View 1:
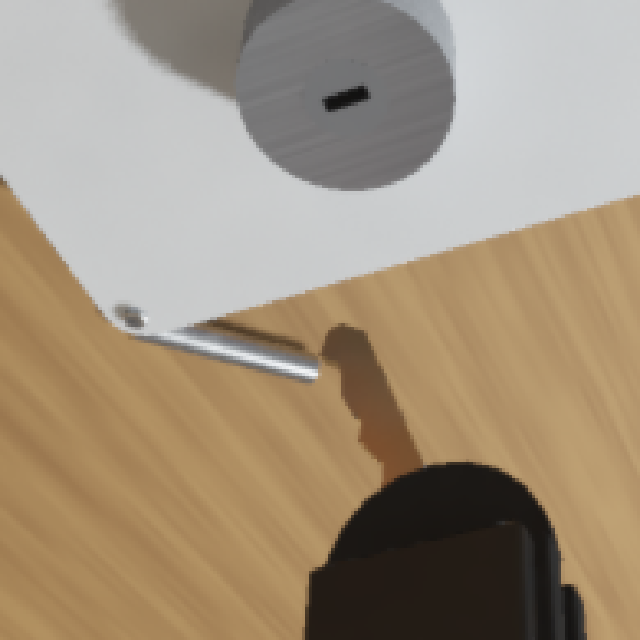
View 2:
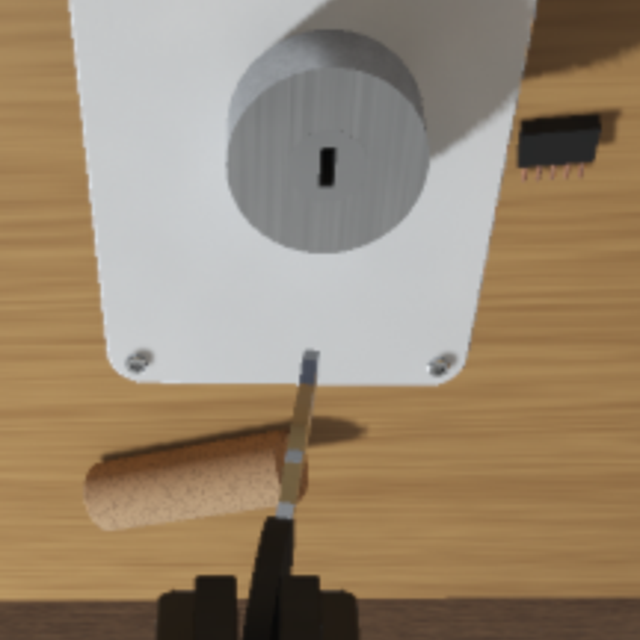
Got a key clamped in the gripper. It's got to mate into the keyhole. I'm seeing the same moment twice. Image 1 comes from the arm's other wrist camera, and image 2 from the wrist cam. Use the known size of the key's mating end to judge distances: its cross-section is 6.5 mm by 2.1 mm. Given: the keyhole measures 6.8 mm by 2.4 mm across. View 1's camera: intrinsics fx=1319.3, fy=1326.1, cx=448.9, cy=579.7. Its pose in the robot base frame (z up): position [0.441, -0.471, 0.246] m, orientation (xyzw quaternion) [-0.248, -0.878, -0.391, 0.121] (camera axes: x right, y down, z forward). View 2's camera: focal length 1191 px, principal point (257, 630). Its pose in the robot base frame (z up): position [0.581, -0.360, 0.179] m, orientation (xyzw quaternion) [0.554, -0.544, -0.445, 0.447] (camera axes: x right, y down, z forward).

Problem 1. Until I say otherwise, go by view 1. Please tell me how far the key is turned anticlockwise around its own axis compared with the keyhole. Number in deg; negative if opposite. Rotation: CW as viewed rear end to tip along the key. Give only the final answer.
0.8
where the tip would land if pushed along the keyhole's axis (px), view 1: (354, 119)
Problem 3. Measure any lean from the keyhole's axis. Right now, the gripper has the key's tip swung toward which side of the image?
Left
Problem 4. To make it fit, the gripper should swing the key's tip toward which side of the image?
Right
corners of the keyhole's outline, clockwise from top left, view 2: (320, 146), (336, 146), (333, 186), (318, 186)
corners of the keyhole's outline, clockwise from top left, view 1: (320, 98), (364, 84), (371, 98), (327, 112)
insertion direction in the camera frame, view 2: [0.00, -0.79, 0.61]
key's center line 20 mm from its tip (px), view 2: (290, 486)
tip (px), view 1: (338, 331)
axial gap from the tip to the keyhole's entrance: 45.5 mm
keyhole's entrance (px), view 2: (327, 167)
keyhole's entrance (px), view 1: (345, 98)
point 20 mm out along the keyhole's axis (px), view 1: (338, 183)
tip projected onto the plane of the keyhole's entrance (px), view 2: (304, 165)
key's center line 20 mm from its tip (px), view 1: (386, 447)
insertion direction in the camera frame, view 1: [0.00, -0.79, 0.61]
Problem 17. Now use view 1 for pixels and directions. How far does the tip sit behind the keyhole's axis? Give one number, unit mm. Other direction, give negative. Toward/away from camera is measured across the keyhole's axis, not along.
3.3
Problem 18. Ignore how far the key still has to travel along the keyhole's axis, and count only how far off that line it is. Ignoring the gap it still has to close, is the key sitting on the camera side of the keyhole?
No
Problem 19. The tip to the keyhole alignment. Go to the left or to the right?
left
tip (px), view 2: (312, 354)
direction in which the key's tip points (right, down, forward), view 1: [-0.33, -0.78, 0.54]
